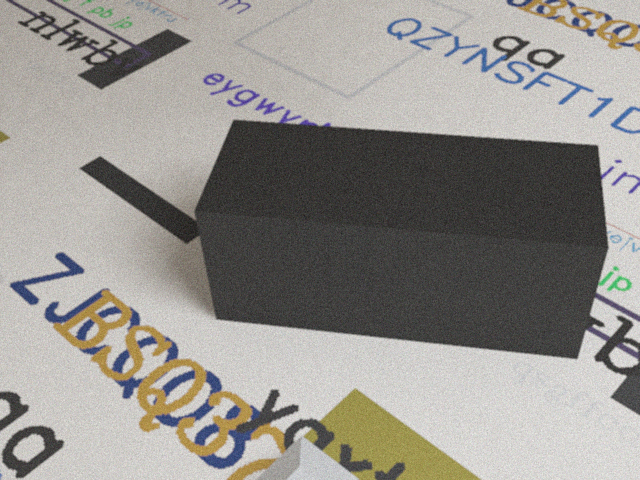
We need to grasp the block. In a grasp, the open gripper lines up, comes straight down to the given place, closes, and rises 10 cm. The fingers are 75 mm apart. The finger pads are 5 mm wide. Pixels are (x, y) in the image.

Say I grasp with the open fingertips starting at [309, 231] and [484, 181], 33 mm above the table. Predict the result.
A finger hits the block on the way in.
